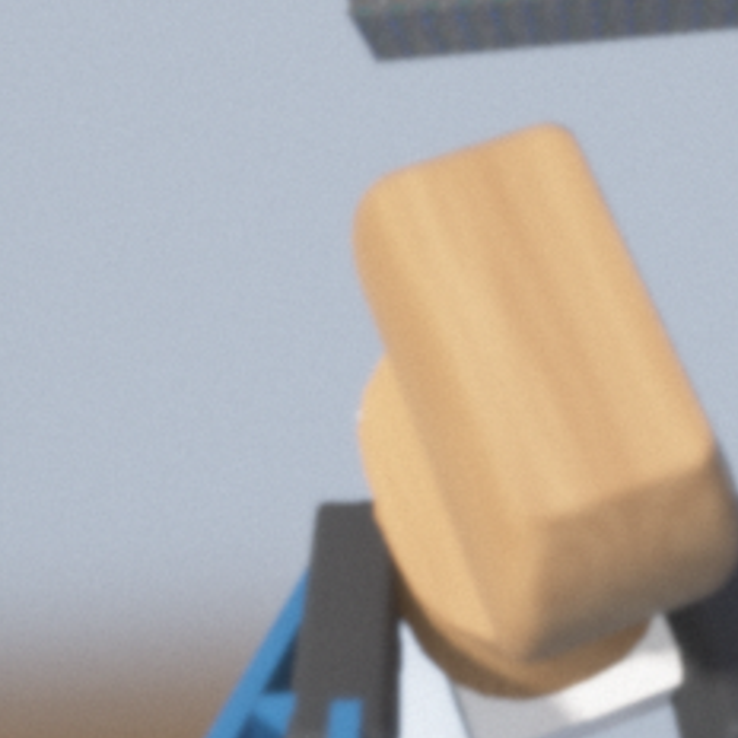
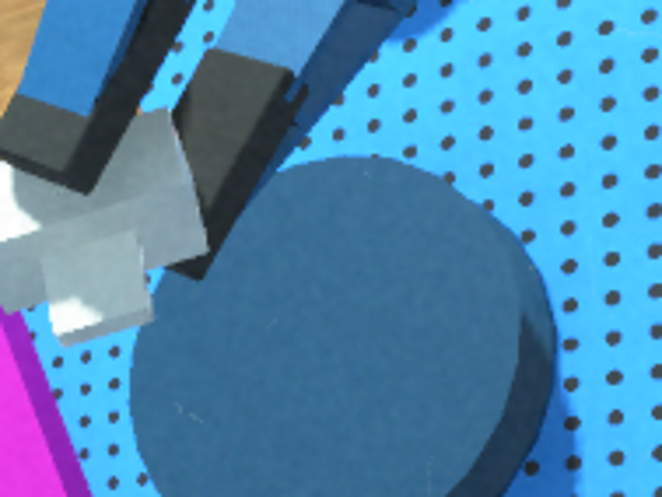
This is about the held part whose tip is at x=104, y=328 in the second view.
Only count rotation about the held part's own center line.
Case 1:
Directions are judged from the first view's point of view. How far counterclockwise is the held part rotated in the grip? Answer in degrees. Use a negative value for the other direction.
19

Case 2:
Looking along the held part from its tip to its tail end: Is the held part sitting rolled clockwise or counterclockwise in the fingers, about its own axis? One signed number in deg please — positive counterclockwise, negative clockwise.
-19

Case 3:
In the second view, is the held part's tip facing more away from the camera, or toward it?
Toward

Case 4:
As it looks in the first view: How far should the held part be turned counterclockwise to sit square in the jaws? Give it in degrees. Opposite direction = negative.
-19

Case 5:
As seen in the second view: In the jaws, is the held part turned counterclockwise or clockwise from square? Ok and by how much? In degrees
19 degrees clockwise
